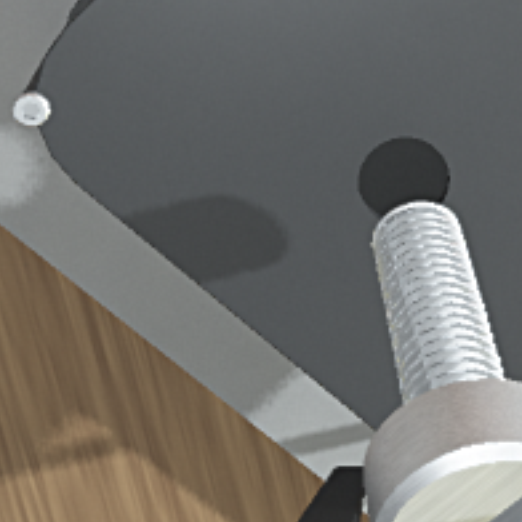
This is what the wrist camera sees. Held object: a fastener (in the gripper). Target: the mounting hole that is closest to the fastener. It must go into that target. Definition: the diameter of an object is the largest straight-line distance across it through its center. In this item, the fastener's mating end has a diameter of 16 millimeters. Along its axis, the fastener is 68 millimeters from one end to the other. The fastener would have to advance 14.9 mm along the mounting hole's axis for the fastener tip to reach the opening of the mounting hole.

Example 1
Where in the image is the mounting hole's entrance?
(404, 181)
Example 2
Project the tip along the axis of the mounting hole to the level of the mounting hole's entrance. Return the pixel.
(406, 207)
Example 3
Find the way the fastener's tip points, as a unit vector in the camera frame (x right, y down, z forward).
[-0.20, -0.53, 0.83]
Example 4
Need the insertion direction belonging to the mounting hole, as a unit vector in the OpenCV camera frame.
[-0.20, -0.30, 0.93]
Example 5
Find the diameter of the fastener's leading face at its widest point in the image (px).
83 px
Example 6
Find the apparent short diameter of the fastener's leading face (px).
66 px
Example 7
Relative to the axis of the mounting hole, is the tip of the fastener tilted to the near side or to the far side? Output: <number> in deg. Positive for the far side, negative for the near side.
-14
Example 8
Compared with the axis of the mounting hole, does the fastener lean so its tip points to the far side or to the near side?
Near side
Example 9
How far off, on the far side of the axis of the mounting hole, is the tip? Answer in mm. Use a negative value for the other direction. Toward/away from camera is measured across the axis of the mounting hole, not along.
5.0
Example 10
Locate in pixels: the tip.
(416, 236)
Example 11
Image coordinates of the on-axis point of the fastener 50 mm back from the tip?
(465, 439)
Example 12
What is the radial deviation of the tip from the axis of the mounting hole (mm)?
5.2 mm
